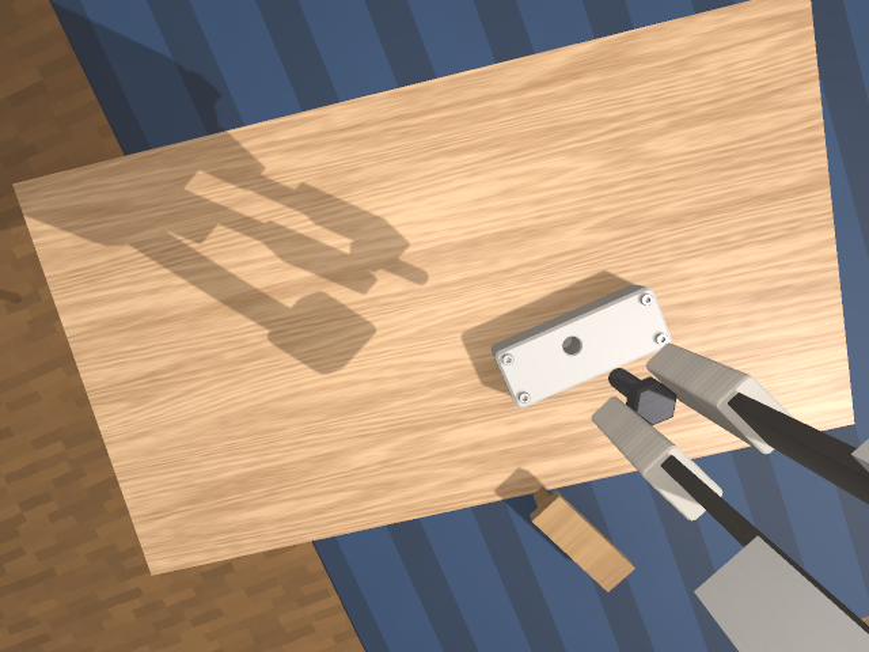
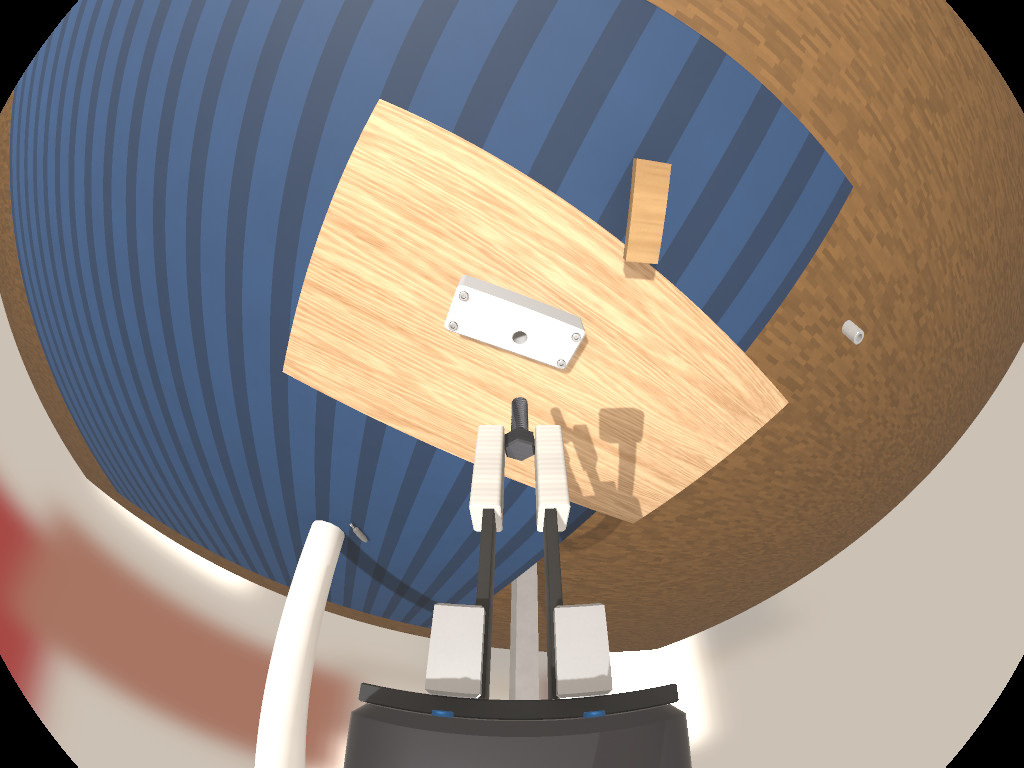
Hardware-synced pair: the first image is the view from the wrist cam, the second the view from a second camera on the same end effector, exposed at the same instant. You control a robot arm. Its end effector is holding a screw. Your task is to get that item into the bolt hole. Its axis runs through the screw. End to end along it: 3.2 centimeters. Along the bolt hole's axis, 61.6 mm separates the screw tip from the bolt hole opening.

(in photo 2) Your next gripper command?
It's lined up and straight, so push it straight in.
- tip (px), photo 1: [618, 377]
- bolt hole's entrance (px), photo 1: [571, 345]
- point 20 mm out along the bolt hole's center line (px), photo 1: [584, 354]
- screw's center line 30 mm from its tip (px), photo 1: [654, 403]
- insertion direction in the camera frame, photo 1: [0.00, -0.15, 0.99]
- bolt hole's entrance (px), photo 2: [519, 338]
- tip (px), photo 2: [519, 402]
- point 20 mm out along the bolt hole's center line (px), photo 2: [519, 355]
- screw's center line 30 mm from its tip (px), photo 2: [519, 448]
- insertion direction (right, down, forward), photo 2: [0.02, -0.61, 0.79]
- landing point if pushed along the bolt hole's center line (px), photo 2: [519, 338]
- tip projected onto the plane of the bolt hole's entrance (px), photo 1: [572, 345]
